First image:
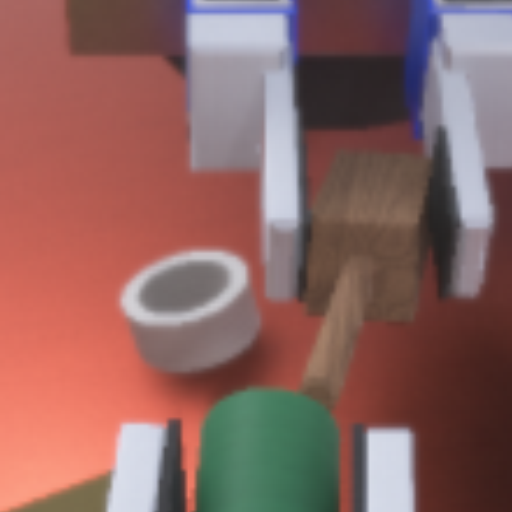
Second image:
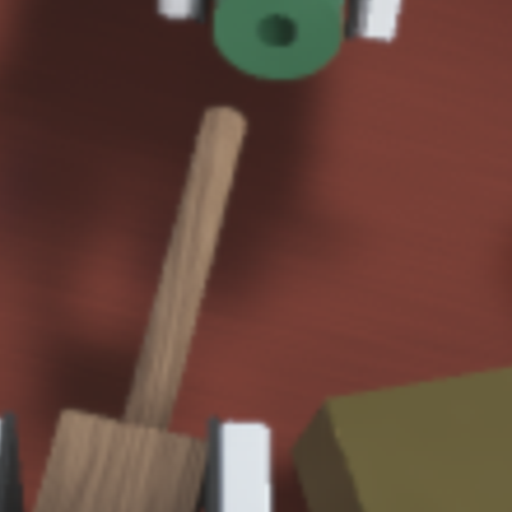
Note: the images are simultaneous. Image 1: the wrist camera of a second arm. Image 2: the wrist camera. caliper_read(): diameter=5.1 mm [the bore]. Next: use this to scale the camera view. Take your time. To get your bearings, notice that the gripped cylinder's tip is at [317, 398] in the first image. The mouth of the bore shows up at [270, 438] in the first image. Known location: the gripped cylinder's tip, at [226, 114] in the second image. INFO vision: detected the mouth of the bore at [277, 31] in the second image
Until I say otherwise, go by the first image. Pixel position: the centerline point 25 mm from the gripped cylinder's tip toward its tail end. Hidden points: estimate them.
[345, 314]
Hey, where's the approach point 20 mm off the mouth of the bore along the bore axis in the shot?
[277, 318]
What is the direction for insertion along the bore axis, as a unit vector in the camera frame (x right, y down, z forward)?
[-0.01, 0.59, -0.81]
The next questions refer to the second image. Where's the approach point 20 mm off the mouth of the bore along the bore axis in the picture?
[266, 150]
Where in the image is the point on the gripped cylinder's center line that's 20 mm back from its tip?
[185, 270]
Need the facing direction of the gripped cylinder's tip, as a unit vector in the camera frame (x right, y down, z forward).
[0.23, -0.88, 0.43]
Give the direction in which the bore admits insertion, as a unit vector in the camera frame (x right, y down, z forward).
[0.09, -0.72, 0.69]
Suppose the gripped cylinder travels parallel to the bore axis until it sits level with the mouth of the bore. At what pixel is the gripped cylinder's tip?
[233, 53]
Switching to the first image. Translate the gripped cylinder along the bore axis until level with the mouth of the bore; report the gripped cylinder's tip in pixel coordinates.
[315, 465]
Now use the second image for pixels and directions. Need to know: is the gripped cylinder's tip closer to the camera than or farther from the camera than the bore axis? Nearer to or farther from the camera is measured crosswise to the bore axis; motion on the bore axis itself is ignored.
farther
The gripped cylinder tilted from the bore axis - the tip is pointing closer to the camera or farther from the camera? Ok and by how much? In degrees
18° closer
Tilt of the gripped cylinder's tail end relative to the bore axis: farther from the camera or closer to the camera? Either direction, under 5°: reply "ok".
farther
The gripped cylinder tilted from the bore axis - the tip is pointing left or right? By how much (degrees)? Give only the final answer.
7° right
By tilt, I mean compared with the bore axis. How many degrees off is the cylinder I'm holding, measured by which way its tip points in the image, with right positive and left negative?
7°
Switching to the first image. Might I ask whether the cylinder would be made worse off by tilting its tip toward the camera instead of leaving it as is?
Yes
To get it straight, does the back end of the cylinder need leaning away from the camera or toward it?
Toward the camera
